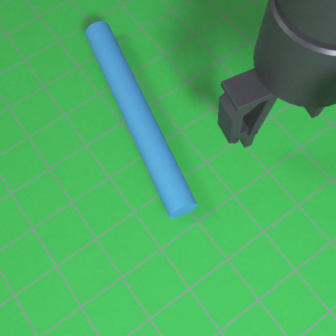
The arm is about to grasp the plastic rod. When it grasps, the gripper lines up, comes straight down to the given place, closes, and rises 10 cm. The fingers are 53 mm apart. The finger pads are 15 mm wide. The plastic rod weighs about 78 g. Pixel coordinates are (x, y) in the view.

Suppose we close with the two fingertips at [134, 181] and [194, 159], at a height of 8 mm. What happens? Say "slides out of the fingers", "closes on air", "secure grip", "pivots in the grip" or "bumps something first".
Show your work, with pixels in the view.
Way in: clear.
The fingers overlap it by 17 mm from their tips.
Width at the pads: 24 mm
Once gripped, the pads press on it head-on.
Weight: about 78 g
Center of mass: [136, 112], 57 mm horizontally from the middle of where it's gripped
The pads can hold that.
Answer: secure grip
